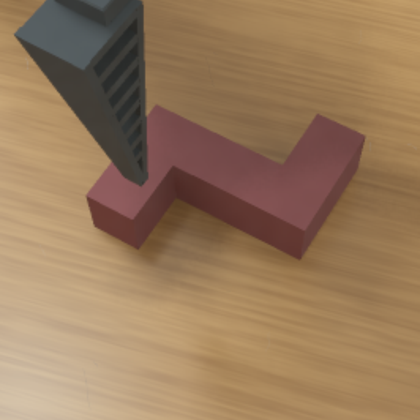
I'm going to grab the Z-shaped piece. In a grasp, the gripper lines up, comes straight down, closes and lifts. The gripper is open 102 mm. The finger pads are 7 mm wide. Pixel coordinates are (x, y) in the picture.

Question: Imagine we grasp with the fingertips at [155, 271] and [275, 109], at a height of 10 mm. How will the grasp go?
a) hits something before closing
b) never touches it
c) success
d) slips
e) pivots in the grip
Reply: c
